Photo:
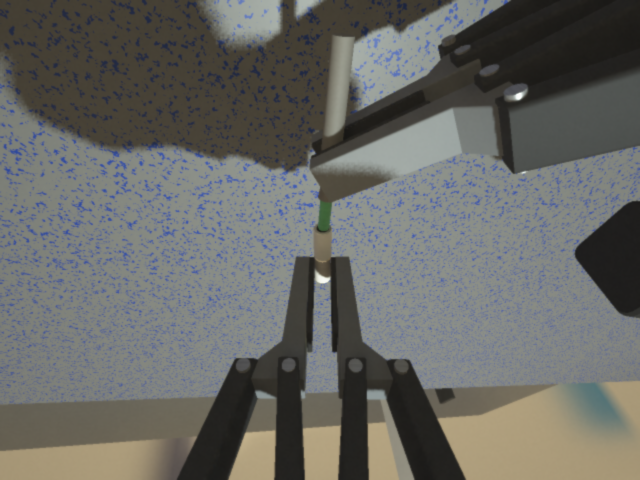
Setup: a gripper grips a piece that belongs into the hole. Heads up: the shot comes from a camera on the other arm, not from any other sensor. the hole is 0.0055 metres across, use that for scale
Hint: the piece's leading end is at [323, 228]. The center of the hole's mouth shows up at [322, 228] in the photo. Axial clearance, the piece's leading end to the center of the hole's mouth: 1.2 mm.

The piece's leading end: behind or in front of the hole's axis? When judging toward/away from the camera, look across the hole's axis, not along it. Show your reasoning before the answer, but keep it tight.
Tip at [323, 228], hole at [322, 228]
Gap along the axis ≈ 1.2 mm
Pushed straight in, it lands at [323, 230]
Its miss has a component of 1.9 px toward the viewer
Scale that way ≈ 1.6 px/mm
Offset = 1.9 / 1.6 = 1.2 mm
=> In front
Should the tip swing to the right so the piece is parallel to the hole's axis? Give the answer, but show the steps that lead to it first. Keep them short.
Tip at [323, 228]
50 mm back along its center line: [335, 107]
If it were straight, that would be at [324, 111]
The difference has a component of 11.7 px to the right
At about 3.19 px/mm, that's 11.7 / 3.19 = 3.7 mm
Its tail end leans asin(3.7 / 50) = 4° that way, so its tip points to the left
=> Yes
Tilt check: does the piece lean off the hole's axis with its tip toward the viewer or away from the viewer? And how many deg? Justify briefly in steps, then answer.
If it were straight, the piece would be seen about 46° from end-on
It's seen about 51° from end-on
Its tail end leans 51 - 46 = 5° away from the viewer, so its tip points toward the viewer
=> 5 degrees toward
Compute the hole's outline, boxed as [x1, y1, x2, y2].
[316, 223, 328, 232]
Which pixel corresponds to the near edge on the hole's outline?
[322, 232]
